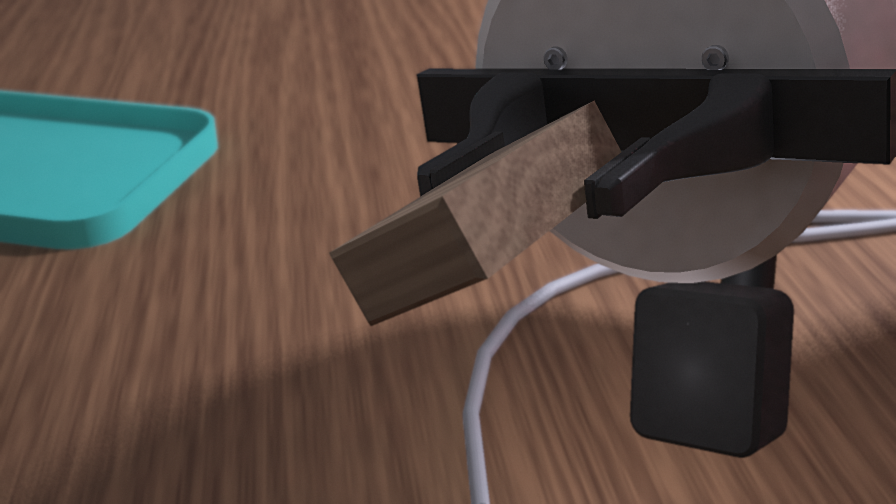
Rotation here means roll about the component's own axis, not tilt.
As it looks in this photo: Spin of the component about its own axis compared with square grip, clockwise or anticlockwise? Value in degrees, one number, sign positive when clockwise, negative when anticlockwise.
-25
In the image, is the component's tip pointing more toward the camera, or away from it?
Toward
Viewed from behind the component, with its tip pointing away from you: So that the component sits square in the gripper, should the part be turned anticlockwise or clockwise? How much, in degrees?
25 degrees anticlockwise
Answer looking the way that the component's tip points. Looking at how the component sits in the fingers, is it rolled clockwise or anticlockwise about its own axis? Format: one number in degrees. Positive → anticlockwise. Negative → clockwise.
-25
